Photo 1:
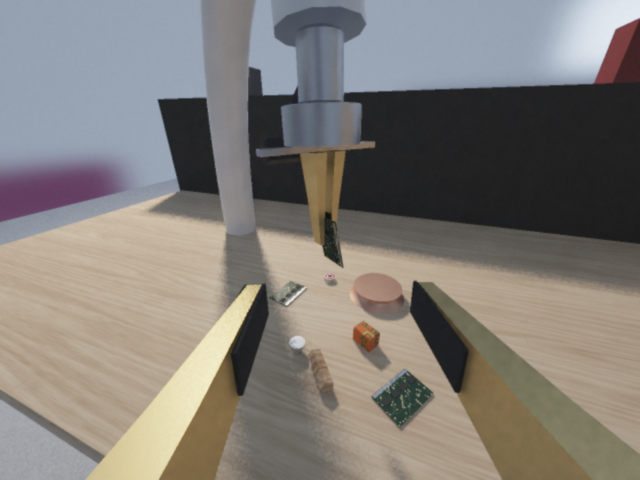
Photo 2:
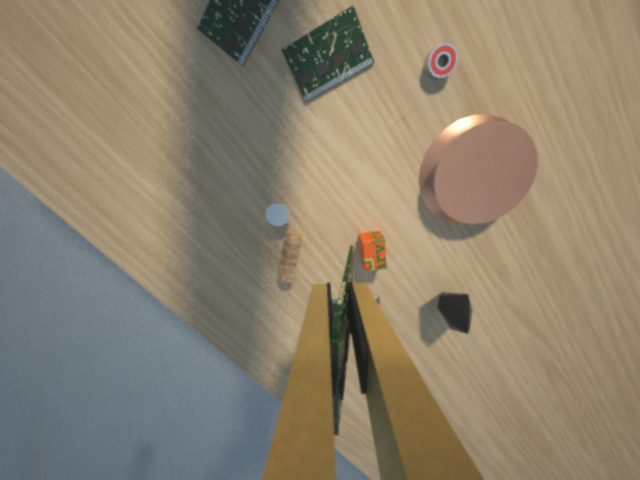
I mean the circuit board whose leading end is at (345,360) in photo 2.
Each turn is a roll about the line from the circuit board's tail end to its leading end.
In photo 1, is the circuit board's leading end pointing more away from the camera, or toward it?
Toward
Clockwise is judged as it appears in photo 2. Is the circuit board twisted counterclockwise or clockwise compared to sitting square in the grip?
Clockwise
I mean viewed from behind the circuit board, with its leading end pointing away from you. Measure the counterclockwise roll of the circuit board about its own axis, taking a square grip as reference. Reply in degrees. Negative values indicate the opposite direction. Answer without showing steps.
-11
